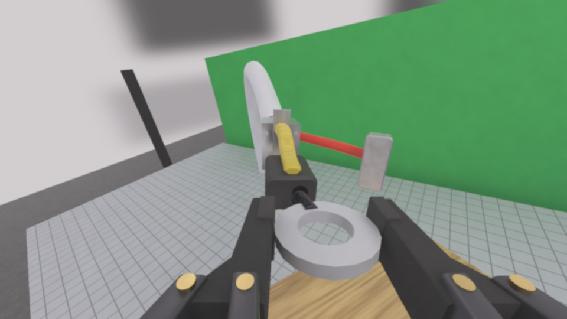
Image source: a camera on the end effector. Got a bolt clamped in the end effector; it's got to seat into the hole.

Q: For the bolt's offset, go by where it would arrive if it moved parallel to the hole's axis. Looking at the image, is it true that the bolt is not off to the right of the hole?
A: Yes
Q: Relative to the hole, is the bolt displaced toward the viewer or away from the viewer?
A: Toward the viewer
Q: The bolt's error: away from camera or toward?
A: Toward the camera.
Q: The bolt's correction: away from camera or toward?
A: Away from the camera.
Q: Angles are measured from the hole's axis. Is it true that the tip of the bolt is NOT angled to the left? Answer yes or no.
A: no
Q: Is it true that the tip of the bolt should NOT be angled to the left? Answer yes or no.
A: yes
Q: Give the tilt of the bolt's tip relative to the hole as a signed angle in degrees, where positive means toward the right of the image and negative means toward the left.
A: -11°
